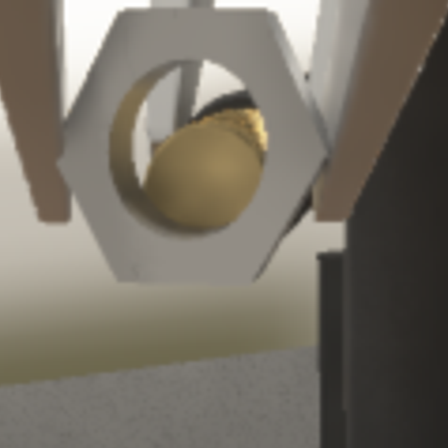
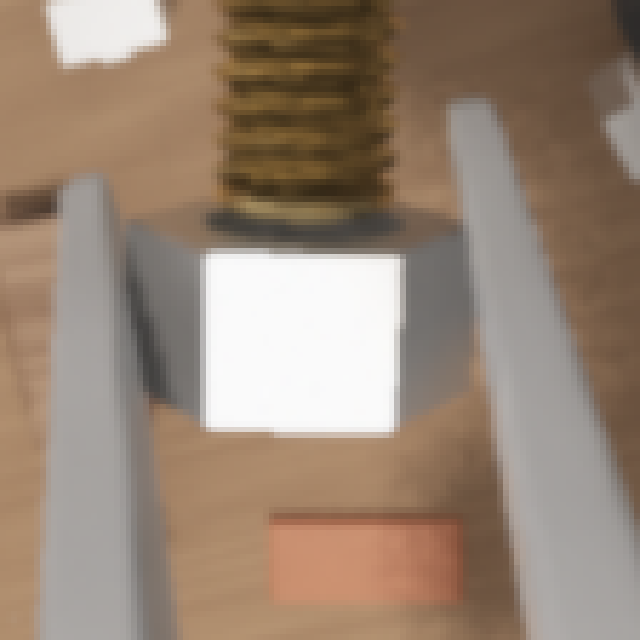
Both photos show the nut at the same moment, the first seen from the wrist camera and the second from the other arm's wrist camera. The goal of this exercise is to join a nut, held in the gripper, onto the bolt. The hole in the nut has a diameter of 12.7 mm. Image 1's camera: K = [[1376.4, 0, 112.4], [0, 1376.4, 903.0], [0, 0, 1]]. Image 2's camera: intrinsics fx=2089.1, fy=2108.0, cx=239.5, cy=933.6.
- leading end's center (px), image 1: x=205, y=146
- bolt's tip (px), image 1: x=205, y=198
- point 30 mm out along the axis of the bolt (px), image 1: x=139, y=241
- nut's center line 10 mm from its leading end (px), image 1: x=186, y=152
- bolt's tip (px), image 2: x=304, y=203
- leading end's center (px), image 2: x=303, y=221
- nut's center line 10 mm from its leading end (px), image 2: x=298, y=384
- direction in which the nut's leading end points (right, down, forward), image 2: [0.01, -0.87, -0.48]
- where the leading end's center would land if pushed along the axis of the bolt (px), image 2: x=303, y=216
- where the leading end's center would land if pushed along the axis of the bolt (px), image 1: x=206, y=146
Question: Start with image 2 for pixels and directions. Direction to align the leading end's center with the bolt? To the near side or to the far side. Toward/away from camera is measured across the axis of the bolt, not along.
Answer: far side
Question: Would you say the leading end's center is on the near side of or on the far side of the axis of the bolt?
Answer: near side
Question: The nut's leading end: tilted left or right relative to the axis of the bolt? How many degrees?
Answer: 0°
